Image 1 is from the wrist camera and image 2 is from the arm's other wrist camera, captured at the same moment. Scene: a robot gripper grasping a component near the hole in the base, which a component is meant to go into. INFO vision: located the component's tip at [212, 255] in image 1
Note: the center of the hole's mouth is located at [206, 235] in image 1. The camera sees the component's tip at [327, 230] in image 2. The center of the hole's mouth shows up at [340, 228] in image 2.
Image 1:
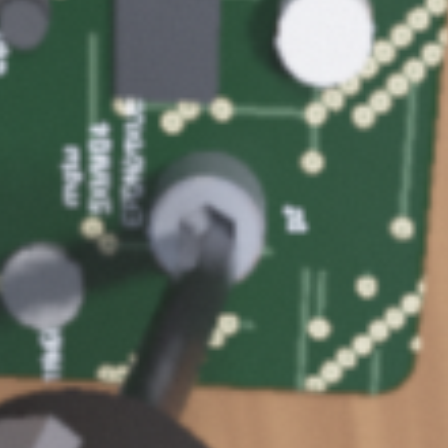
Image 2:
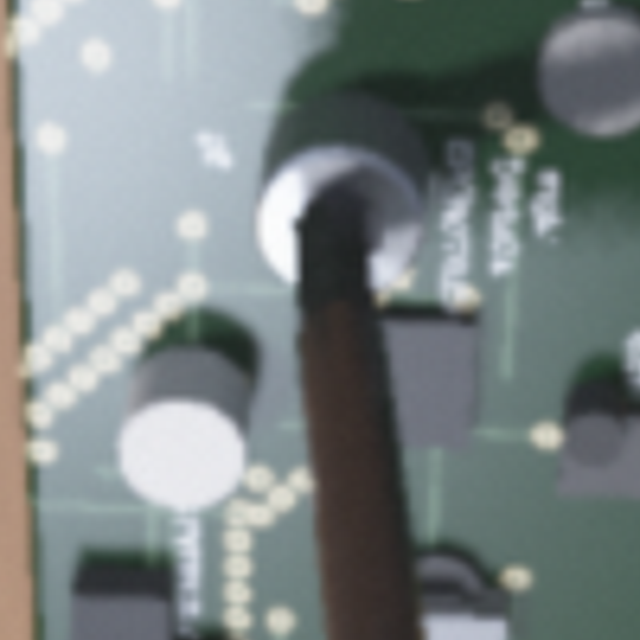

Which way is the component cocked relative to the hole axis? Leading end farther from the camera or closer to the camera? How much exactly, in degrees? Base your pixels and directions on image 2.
2° closer

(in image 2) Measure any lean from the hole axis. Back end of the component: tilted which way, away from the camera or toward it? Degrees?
Away from the camera, 2°

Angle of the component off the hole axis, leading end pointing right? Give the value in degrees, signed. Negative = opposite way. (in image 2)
-6

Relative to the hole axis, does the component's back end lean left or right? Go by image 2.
Right

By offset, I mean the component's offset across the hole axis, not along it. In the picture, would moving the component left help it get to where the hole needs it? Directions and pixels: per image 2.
No

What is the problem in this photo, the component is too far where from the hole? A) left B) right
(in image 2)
A

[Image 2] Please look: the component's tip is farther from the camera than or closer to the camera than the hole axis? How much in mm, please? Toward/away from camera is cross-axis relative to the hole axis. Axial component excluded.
1 mm closer

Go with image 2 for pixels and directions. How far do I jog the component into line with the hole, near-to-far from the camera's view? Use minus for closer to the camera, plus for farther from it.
+1 mm
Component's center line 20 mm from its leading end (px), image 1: [174, 346]
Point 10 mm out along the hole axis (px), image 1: [201, 284]
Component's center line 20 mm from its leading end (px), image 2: [355, 460]
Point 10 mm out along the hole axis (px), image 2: [332, 329]
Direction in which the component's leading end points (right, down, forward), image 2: [-0.10, -0.66, 0.75]
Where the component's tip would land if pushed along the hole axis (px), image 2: [329, 213]
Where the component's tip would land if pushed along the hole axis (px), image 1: [213, 246]

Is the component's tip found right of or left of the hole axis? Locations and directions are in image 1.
Right

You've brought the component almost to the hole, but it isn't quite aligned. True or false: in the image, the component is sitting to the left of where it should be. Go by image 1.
False
